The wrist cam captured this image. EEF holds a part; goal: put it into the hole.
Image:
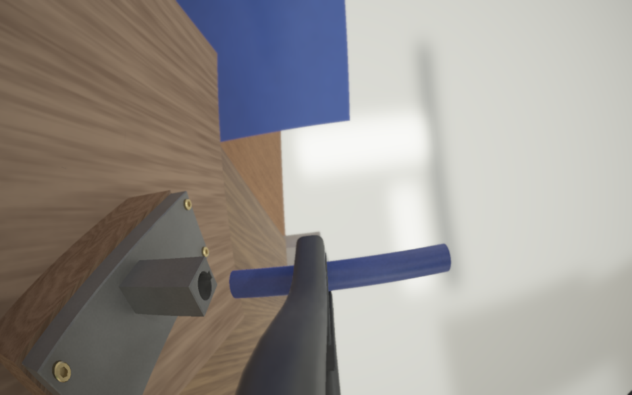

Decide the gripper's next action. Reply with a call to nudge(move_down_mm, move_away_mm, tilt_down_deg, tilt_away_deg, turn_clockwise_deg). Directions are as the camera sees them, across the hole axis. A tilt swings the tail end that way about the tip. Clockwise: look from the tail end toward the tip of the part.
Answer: nudge(0.0, 0.0, 0, 0, 0)
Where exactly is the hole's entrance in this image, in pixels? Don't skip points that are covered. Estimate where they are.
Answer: [205, 285]
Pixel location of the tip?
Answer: [234, 284]
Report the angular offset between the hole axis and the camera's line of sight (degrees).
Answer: 62 degrees
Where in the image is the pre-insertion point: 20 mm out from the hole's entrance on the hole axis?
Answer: [262, 282]
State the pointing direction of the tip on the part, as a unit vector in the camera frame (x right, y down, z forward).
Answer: [-0.99, 0.13, 0.06]
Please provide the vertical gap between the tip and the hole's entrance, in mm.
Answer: 10.7 mm
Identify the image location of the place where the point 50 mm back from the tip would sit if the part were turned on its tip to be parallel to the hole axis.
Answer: [395, 266]
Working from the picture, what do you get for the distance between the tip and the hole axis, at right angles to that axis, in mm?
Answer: 0.0 mm
